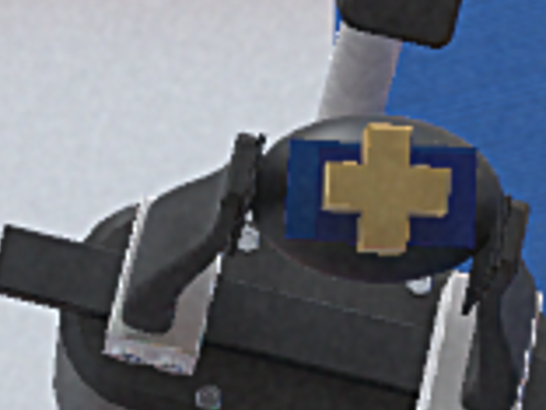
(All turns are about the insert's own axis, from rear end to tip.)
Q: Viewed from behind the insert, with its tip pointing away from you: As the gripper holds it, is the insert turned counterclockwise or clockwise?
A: Clockwise
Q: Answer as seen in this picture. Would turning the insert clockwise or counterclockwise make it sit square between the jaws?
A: Clockwise
